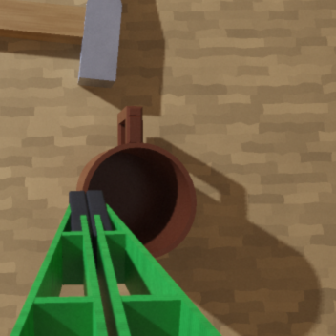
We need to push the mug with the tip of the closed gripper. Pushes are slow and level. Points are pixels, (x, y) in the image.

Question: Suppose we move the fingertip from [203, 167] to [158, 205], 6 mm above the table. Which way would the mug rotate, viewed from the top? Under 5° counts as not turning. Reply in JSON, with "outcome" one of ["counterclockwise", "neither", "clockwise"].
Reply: {"outcome": "clockwise"}
